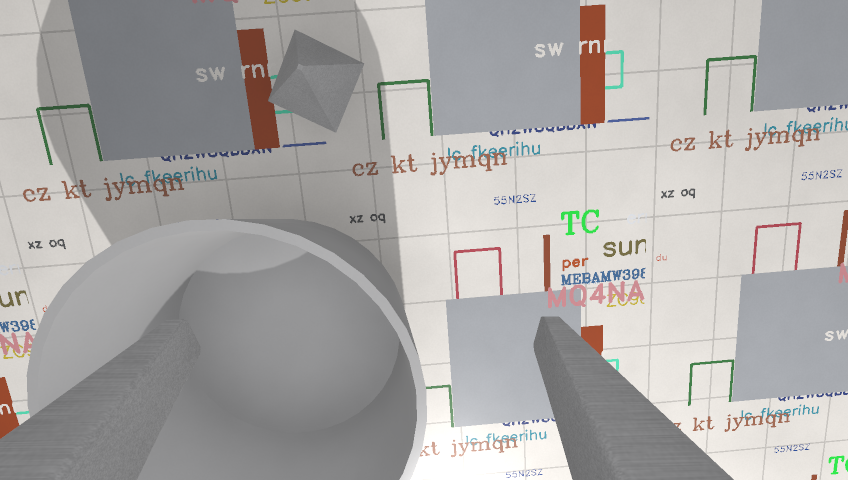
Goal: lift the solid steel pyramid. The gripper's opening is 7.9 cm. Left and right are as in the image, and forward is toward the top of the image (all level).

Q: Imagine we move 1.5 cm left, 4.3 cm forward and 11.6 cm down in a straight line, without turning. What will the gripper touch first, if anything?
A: The pan
